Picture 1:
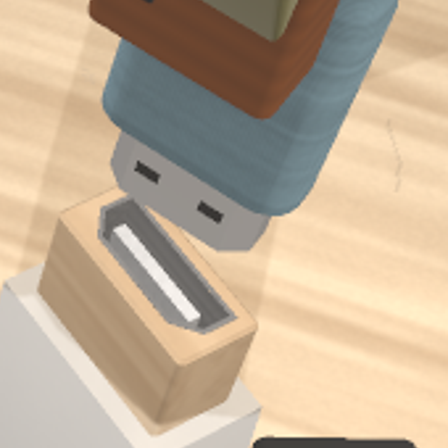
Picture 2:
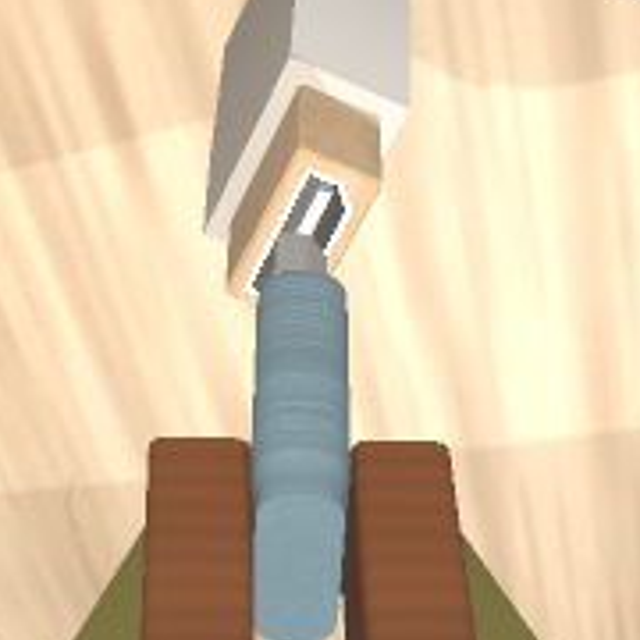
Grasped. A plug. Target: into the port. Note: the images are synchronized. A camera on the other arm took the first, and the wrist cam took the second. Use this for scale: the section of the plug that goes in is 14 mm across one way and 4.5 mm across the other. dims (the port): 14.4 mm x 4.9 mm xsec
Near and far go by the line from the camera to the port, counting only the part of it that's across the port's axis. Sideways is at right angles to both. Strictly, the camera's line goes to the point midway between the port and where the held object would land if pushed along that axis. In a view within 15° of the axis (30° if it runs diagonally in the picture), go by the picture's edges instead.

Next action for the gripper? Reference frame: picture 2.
Roll the plug 21.8° clockwise, as seen from its tail end. Then push it straight in.
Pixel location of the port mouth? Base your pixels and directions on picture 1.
(158, 266)
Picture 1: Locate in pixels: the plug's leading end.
(180, 205)
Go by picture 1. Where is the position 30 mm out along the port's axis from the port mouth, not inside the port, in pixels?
(236, 46)
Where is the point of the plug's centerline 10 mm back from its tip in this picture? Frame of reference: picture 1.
(208, 134)
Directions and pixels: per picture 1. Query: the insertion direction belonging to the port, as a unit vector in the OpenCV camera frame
[-0.07, 0.63, 0.77]
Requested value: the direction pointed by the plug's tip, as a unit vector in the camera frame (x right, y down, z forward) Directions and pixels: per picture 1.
[-0.09, 0.61, 0.78]
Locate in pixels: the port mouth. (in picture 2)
(301, 241)
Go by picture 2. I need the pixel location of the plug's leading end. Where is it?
(300, 296)
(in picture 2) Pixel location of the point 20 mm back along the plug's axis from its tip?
(298, 429)
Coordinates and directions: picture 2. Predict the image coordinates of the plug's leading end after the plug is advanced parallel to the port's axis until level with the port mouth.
(301, 241)
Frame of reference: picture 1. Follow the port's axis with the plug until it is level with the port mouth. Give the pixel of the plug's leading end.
(158, 266)
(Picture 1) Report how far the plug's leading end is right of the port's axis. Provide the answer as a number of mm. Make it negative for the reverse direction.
0
